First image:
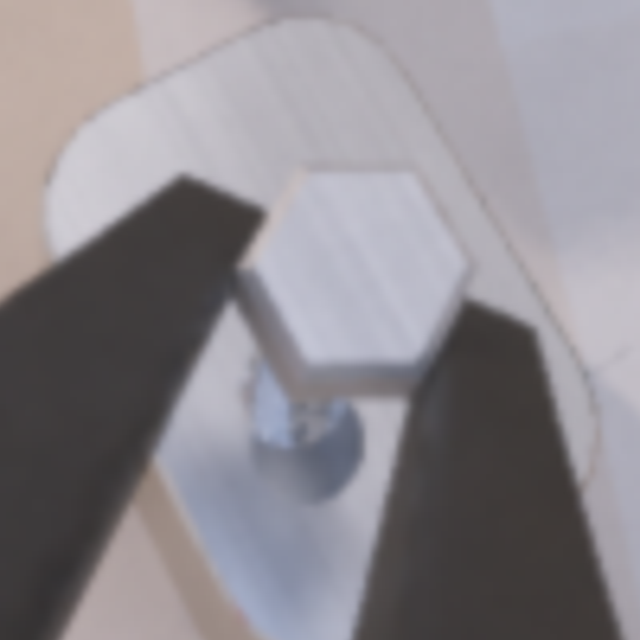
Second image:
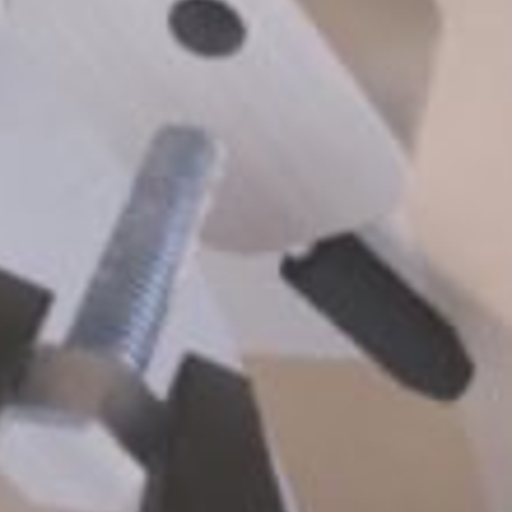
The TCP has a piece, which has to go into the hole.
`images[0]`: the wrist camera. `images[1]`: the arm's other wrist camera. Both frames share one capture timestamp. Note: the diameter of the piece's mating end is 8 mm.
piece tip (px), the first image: (292, 392)
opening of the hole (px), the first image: (309, 444)
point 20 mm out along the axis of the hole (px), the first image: (340, 396)
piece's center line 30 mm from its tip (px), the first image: (345, 295)
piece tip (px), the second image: (189, 149)
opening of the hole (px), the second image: (206, 26)
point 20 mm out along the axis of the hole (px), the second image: (153, 147)
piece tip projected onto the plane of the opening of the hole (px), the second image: (236, 33)
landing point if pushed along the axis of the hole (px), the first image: (266, 438)

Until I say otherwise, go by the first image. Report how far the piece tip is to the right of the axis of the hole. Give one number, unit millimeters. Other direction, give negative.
-3.5

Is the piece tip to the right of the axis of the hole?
no

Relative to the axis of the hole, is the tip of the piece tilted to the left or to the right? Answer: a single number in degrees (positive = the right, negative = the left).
0
